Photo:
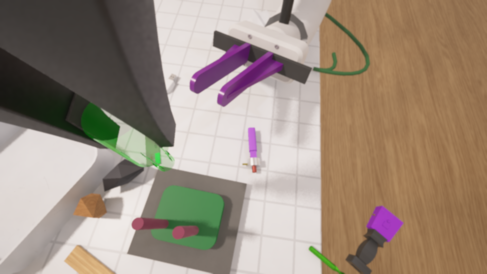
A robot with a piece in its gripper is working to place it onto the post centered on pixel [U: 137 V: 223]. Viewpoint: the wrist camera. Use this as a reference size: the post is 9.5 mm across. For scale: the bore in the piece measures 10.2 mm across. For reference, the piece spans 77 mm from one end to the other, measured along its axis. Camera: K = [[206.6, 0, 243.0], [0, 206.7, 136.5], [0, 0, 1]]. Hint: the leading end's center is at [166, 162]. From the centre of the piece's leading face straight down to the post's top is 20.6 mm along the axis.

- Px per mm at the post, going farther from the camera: 1.2
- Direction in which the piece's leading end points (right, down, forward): [-0.02, 0.39, 0.92]
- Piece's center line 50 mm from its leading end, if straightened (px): [137, 138]
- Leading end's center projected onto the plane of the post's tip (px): [173, 169]
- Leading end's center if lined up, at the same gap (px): [124, 223]
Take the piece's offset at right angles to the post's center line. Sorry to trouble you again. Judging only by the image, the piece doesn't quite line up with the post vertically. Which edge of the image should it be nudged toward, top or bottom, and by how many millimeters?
Bottom, 49.3 mm
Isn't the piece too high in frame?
Yes
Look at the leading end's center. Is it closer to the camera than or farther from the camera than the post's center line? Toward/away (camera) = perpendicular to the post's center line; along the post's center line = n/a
Closer
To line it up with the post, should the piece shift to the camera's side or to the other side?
the other side
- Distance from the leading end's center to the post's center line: 49.8 mm
